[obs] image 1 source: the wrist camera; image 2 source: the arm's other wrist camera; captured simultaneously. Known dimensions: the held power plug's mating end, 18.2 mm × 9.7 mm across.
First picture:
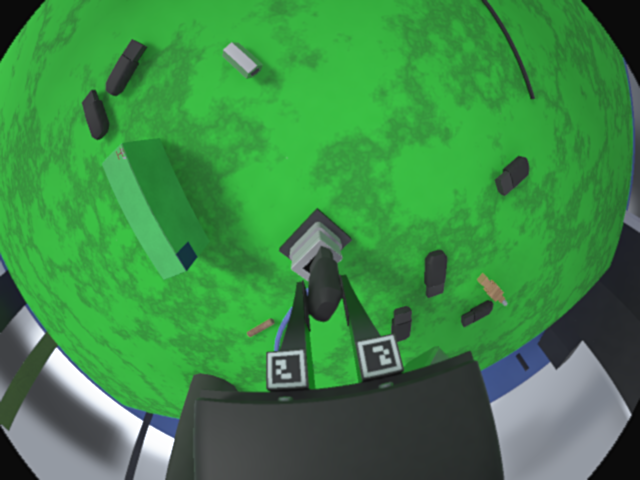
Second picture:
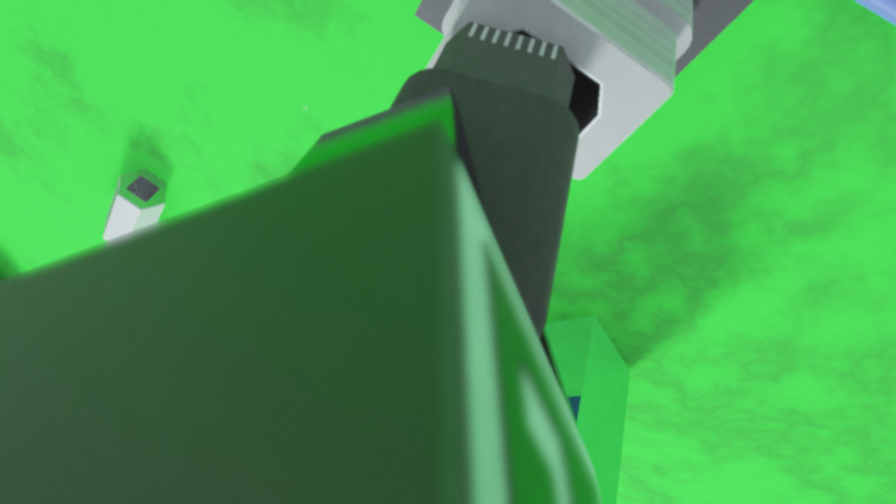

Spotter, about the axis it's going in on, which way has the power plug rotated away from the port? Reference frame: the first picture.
Counterclockwise
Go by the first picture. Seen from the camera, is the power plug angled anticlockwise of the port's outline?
Yes
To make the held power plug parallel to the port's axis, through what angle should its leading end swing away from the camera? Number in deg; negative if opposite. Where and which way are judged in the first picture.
2
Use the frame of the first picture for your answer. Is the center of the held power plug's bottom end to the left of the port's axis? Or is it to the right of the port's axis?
right
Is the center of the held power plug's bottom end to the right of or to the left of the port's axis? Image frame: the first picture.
right
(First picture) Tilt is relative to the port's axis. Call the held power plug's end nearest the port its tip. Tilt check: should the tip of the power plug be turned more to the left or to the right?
left
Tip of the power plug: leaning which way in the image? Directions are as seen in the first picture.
Right
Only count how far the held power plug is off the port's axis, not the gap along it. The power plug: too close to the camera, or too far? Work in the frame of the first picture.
Too close
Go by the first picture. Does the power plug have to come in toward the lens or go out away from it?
out
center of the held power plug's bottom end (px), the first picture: (322, 258)
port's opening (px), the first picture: (316, 263)
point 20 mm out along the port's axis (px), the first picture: (318, 281)
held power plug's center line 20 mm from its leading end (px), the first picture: (323, 277)
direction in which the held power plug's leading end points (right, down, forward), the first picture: [0.00, -0.48, 0.88]
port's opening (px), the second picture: (541, 83)
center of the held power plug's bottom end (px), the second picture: (508, 65)
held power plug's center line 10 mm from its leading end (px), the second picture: (494, 105)
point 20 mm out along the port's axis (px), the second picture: (509, 168)
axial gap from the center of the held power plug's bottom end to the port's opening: 0.6 mm
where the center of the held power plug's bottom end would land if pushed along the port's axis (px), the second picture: (509, 62)
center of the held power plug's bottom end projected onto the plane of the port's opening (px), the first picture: (321, 258)
